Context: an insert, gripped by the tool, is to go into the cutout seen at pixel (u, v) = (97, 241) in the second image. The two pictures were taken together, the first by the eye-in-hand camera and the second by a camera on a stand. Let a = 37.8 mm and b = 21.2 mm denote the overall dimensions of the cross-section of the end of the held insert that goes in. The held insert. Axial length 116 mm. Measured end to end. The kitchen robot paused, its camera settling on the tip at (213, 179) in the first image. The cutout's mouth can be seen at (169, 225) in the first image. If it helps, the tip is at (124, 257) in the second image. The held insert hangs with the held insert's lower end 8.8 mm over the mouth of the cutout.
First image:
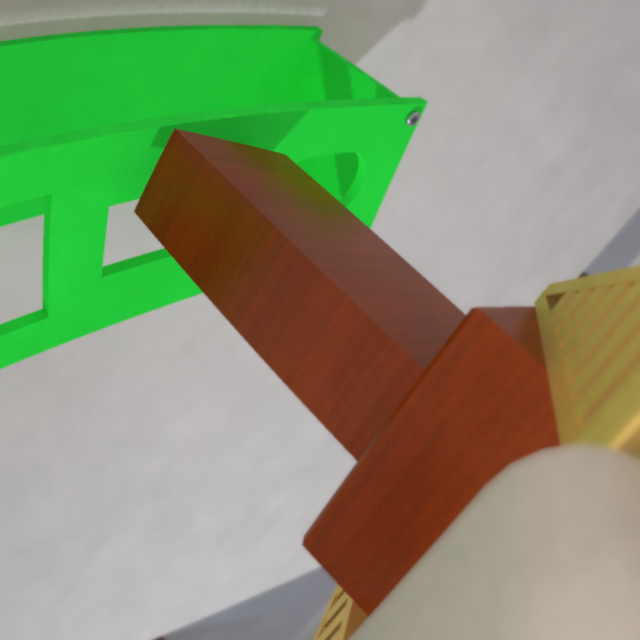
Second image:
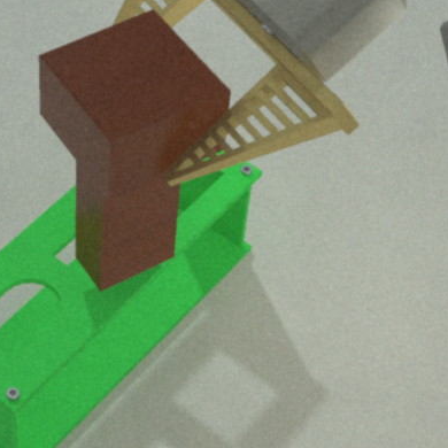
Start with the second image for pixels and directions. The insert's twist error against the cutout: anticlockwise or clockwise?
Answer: The twist error is clockwise.
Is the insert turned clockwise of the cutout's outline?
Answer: Yes.
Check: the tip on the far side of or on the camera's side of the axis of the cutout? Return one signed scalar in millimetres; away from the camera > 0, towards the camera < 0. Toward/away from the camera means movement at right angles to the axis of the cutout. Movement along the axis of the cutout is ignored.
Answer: -15
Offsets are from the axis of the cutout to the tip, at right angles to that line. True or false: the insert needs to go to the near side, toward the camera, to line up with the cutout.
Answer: False
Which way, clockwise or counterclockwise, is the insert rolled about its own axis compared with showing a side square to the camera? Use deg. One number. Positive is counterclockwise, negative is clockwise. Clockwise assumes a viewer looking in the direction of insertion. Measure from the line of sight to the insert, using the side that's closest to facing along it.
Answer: 34
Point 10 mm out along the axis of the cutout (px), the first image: (188, 247)
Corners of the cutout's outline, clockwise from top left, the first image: (109, 206), (236, 178), (220, 242), (101, 277)
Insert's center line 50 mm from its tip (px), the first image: (344, 308)
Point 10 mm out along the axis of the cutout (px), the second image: (98, 227)
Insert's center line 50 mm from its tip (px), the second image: (128, 183)
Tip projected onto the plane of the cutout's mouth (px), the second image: (124, 269)
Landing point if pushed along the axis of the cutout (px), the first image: (195, 161)
